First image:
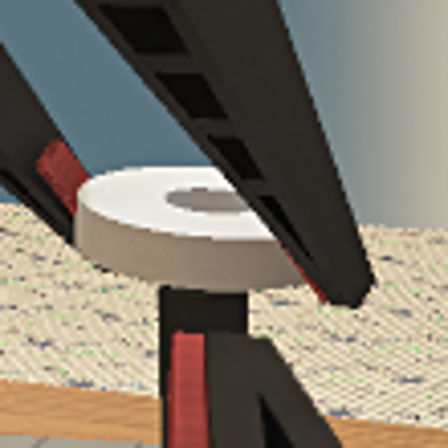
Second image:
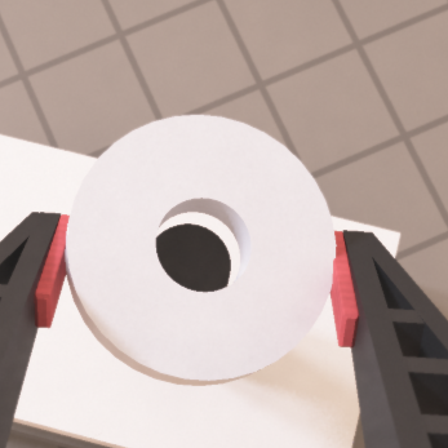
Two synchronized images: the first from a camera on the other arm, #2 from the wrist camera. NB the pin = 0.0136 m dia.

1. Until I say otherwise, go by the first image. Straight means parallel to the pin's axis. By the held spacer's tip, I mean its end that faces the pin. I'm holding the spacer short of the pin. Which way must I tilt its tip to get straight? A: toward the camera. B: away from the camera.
A
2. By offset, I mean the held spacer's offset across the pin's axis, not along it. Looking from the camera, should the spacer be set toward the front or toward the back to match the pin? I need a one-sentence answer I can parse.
It should be set toward the back.
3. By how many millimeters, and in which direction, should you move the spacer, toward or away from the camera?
1 mm away from the camera
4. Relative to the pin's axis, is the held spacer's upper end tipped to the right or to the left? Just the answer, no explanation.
Right
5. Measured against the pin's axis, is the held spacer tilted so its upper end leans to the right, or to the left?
Right
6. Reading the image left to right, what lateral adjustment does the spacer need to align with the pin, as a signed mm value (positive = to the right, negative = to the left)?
-1 mm
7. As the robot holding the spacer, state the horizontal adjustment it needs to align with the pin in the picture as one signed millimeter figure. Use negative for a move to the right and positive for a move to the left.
+1 mm
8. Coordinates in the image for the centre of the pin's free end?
(202,287)
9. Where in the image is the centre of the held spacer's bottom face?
(207,251)
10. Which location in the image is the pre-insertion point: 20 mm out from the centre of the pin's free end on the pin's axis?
(200,153)
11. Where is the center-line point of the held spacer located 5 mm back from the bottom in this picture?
(209,219)
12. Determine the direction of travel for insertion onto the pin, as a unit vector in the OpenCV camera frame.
[0.05, 0.96, 0.29]
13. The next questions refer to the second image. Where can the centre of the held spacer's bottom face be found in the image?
(194,256)
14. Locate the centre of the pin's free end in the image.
(187,265)
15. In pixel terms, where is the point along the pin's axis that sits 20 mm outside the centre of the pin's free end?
(189,230)
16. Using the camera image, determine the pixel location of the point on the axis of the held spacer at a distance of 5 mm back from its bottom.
(200,249)
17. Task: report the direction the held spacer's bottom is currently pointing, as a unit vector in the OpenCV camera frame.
[-0.12, 0.17, 0.98]
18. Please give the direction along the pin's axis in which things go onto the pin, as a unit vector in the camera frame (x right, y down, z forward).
[0.02, 0.19, 0.98]
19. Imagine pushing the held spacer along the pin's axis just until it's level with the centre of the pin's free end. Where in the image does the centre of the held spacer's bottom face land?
(194,265)
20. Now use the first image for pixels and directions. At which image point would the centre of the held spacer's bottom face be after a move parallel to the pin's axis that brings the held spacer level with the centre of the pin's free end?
(207,288)
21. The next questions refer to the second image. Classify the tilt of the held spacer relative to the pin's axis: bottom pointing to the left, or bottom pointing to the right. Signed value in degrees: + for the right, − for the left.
-8
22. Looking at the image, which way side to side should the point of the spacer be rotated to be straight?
Right
